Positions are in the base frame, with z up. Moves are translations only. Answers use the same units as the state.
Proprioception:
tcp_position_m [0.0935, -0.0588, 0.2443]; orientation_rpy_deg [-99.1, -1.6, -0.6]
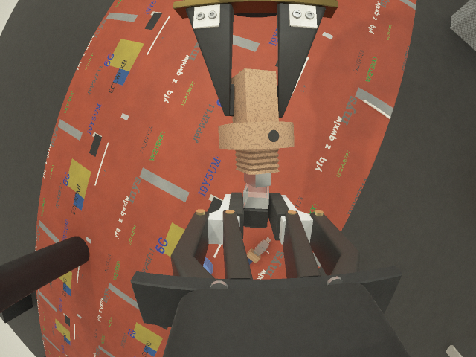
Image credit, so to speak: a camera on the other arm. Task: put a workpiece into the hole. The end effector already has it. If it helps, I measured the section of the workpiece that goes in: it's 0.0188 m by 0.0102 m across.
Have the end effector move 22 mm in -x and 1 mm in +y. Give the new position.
[0.0715, -0.0578, 0.2443]
